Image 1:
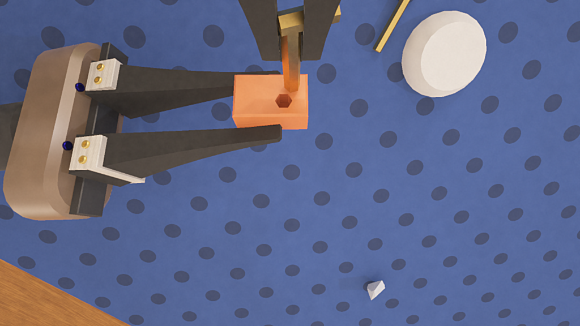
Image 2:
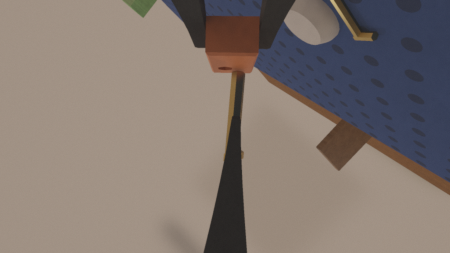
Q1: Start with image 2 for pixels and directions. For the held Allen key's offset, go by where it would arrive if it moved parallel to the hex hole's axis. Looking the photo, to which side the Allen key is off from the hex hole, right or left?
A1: Right
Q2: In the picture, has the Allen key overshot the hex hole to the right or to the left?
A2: It has overshot to the right.
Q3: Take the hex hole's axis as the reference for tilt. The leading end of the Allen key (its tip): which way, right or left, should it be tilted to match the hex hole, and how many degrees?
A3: Left, 3°
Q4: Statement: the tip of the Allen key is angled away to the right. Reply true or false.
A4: true
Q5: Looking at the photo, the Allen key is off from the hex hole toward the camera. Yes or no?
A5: No
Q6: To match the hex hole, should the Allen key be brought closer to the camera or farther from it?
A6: Closer
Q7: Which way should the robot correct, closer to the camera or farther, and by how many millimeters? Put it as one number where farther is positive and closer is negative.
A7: -4 mm
